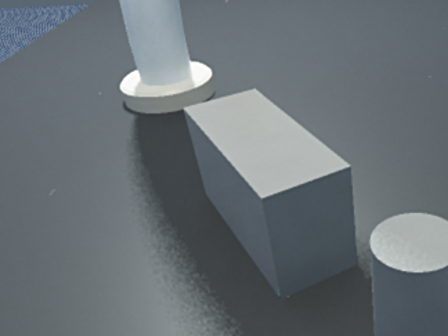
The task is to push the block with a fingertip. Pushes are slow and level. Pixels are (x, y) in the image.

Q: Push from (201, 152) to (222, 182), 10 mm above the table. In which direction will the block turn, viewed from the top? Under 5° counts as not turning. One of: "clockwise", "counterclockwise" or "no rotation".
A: no rotation
